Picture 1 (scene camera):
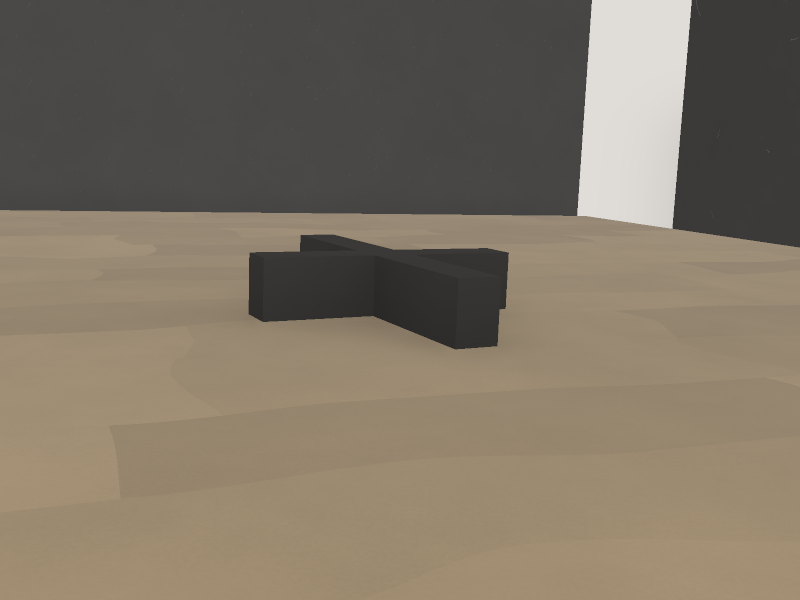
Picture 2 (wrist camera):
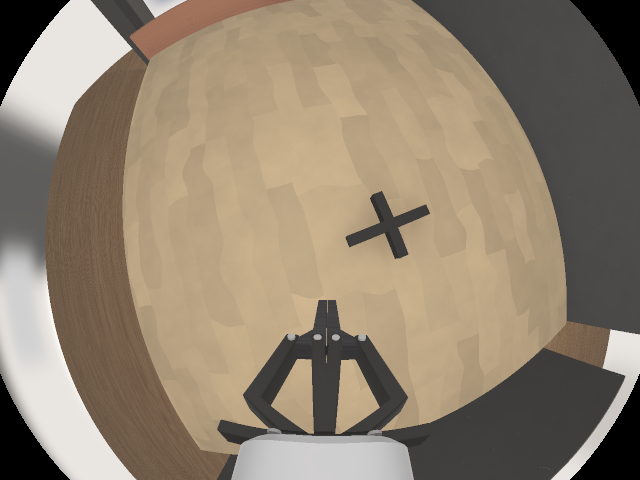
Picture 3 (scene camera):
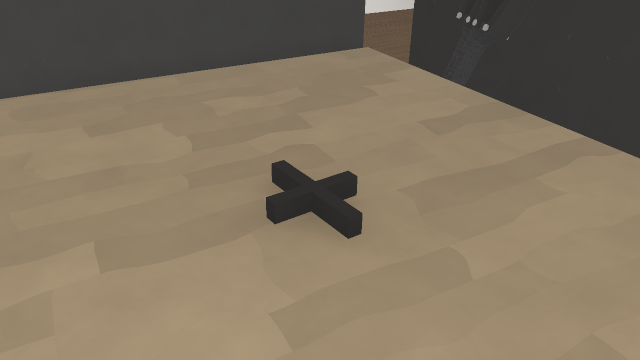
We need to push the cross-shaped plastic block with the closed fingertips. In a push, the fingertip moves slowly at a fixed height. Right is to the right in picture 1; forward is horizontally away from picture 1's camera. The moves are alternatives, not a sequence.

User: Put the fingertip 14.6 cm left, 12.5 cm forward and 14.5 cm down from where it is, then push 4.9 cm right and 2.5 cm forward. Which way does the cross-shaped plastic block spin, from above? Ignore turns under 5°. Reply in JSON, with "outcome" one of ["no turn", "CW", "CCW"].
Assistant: {"outcome": "CW"}

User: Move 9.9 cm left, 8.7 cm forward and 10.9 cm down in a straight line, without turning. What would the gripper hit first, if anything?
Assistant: Nothing

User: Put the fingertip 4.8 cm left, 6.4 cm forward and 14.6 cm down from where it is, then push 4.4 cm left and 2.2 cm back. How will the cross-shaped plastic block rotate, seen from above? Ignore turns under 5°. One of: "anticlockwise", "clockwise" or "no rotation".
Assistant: clockwise
